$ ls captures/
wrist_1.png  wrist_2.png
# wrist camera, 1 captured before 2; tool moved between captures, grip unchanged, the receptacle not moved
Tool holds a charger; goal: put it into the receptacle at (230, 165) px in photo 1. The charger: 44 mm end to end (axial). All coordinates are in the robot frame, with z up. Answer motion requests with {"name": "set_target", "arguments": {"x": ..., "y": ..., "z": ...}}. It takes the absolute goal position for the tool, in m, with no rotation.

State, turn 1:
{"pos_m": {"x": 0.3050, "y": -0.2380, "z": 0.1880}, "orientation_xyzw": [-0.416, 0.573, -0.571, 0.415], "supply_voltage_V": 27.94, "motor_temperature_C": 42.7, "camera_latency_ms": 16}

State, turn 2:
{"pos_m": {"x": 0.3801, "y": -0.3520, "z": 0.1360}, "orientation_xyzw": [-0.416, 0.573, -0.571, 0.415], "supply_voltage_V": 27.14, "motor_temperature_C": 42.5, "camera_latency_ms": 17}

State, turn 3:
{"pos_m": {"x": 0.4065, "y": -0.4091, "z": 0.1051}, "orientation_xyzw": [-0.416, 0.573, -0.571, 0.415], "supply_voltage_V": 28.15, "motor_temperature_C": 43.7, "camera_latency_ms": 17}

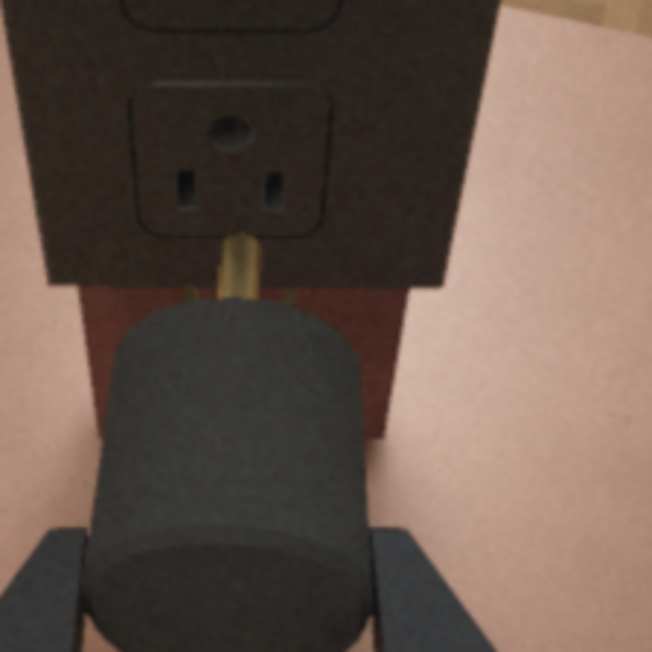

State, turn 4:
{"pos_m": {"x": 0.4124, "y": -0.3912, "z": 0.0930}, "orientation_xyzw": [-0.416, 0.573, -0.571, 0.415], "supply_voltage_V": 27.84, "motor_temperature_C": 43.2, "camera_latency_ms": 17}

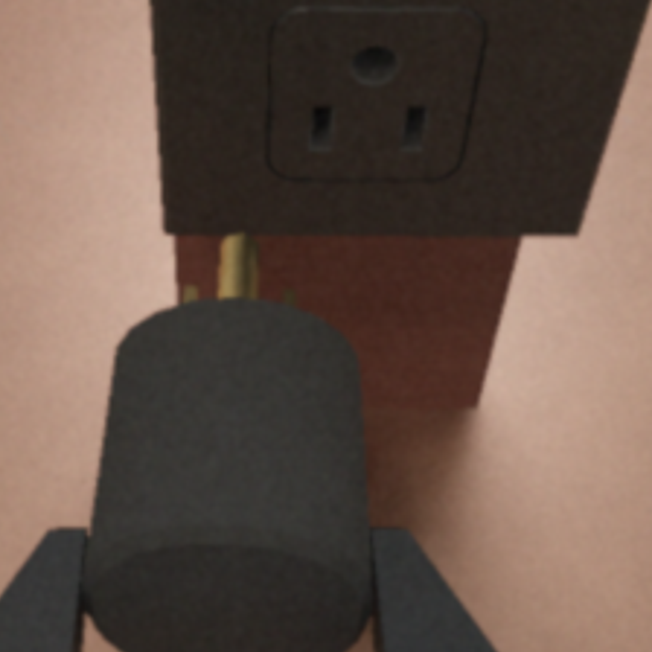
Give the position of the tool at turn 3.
{"x": 0.4065, "y": -0.4091, "z": 0.1051}
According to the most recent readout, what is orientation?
[-0.416, 0.573, -0.571, 0.415]
